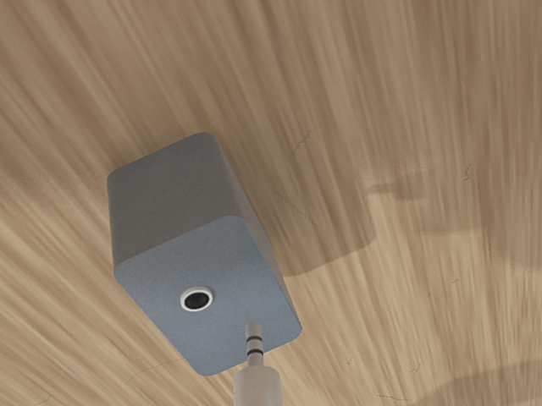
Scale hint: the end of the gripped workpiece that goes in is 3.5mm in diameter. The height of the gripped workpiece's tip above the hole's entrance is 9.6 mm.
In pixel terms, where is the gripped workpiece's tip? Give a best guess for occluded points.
x=253, y=325

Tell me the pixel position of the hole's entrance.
x=196, y=300

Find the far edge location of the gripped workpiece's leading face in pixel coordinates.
x=253, y=328

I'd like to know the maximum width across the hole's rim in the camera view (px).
17

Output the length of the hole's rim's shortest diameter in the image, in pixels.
11

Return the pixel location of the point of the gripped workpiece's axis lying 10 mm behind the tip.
x=255, y=362

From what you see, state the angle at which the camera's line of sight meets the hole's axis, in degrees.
49.7

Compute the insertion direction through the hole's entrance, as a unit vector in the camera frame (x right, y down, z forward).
[-0.26, -0.62, 0.74]

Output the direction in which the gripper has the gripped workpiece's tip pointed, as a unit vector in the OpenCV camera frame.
[-0.08, -0.64, 0.76]

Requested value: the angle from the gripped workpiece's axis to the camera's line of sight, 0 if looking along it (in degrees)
52.6

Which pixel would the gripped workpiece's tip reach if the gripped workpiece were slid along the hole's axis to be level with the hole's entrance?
x=243, y=294

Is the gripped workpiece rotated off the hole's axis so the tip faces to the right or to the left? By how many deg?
10.7 deg right

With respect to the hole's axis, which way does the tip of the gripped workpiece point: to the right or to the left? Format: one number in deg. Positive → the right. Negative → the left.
+10.7

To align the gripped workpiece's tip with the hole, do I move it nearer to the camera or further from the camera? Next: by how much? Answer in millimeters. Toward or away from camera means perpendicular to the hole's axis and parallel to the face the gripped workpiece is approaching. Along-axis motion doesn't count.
2.4 mm nearer
